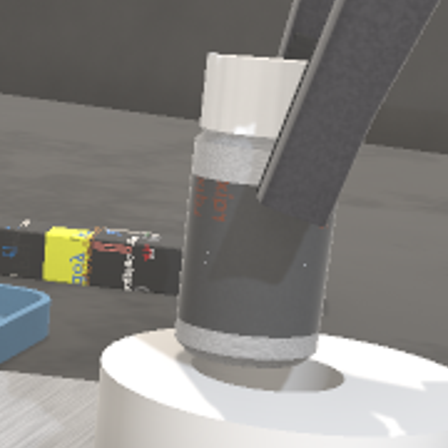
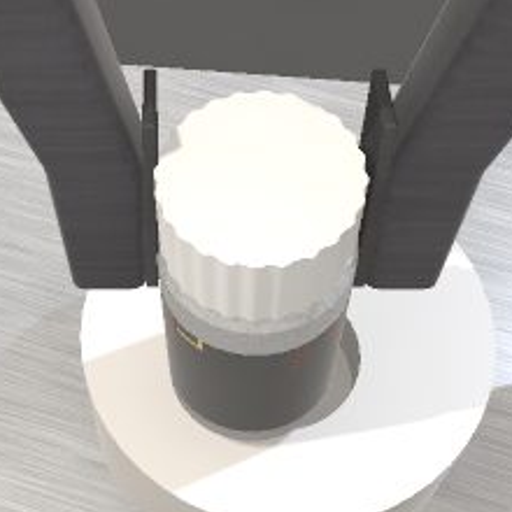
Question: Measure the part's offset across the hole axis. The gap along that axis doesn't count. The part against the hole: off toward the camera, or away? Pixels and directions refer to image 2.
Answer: toward the camera
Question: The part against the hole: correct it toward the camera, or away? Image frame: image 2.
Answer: away
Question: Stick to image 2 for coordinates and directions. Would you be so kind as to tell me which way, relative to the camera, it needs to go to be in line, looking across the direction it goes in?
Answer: Away from the camera
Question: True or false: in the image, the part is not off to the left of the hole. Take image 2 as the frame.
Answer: False
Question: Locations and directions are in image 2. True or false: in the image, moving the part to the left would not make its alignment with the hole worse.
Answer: False
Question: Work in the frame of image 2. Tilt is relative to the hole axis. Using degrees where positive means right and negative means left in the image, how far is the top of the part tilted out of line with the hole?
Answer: -2°
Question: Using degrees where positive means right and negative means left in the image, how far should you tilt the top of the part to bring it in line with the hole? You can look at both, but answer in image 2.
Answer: 2°
